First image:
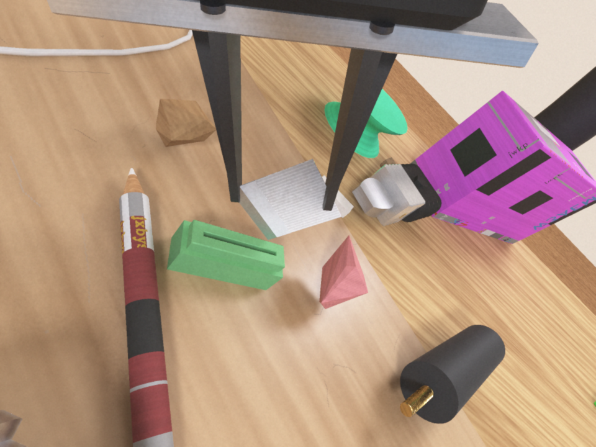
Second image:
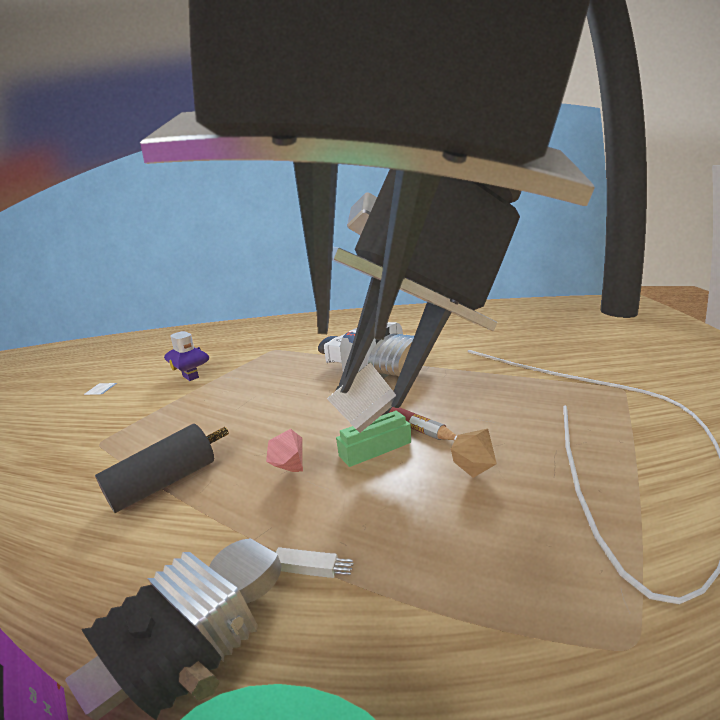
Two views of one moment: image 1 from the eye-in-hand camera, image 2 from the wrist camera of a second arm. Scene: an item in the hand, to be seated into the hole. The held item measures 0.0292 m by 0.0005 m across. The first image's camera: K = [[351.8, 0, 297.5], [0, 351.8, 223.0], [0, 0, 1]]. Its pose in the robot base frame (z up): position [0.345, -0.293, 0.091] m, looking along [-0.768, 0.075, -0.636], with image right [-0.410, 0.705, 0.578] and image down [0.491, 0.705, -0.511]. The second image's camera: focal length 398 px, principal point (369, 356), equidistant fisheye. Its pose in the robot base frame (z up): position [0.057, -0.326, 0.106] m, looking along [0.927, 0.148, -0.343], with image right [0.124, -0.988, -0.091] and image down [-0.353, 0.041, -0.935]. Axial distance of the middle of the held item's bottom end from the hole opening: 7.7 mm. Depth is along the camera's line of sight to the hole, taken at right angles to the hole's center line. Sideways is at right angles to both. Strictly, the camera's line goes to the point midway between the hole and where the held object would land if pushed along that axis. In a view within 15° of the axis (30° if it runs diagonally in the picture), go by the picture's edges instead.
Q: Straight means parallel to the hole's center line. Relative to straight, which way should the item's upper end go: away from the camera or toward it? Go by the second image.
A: Its upper end should go away from the camera.
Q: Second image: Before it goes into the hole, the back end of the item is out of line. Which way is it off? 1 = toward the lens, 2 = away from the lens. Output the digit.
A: 1
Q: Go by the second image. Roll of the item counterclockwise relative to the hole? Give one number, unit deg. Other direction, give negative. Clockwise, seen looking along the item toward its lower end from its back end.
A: -9
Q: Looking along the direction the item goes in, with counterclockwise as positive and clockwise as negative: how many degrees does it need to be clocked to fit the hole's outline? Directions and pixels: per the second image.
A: 9°
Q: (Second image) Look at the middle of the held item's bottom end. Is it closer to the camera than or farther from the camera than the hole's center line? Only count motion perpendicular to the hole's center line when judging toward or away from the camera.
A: Closer
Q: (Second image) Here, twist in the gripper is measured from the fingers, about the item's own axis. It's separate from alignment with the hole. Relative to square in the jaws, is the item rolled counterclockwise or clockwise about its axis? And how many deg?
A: Counterclockwise, 6 deg
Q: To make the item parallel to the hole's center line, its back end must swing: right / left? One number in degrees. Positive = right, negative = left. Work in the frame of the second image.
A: 27
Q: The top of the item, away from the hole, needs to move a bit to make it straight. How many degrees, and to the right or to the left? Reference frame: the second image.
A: 27° to the right
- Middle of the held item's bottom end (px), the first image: (250, 216)
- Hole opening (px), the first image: (242, 244)
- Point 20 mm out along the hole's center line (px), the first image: (270, 216)
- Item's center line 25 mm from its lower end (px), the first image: (311, 195)
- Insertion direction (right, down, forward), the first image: [-0.58, 0.51, 0.64]
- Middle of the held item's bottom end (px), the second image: (379, 416)
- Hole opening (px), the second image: (372, 423)
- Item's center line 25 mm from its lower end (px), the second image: (355, 388)
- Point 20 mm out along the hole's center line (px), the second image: (369, 392)
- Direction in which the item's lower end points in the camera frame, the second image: [0.53, 0.67, 0.52]
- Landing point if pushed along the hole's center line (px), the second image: (380, 428)
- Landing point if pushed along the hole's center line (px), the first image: (240, 226)
